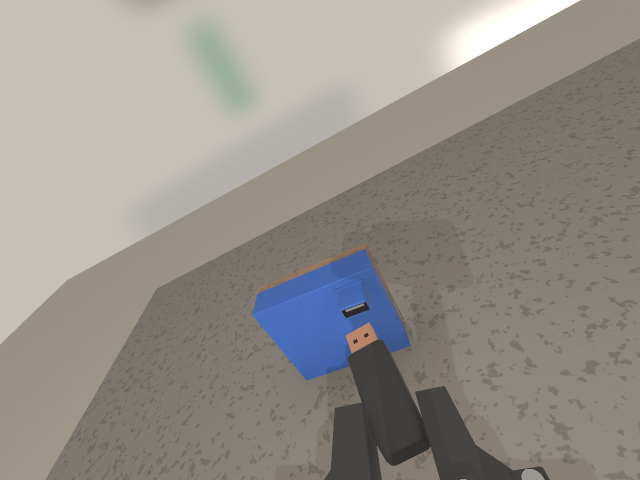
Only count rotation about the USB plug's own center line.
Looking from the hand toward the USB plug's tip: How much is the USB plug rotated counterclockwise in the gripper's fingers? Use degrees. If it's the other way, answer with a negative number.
11
